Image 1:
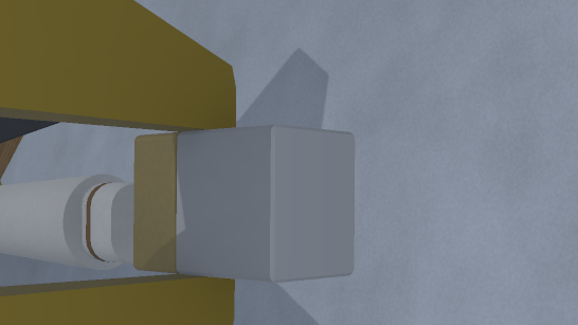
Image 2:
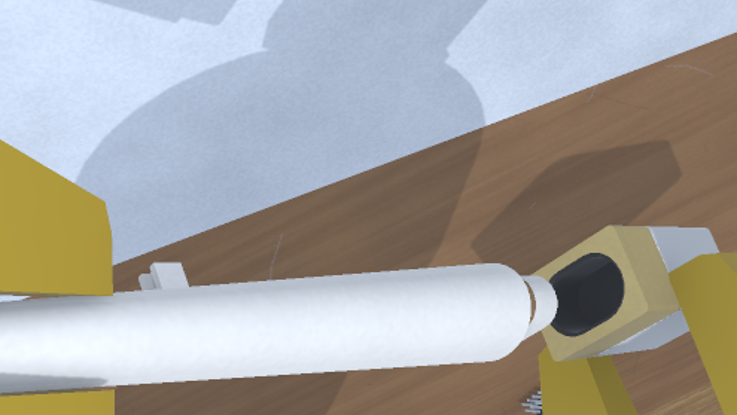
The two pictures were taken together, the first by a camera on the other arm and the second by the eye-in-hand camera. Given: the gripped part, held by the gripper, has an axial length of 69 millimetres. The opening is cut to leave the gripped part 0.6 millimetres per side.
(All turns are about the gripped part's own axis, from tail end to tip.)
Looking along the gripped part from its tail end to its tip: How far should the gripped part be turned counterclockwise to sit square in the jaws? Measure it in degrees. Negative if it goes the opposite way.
-24
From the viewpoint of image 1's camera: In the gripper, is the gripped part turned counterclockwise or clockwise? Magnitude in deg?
24° clockwise
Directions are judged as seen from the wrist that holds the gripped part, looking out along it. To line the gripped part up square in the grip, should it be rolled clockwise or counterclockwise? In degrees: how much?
24° clockwise
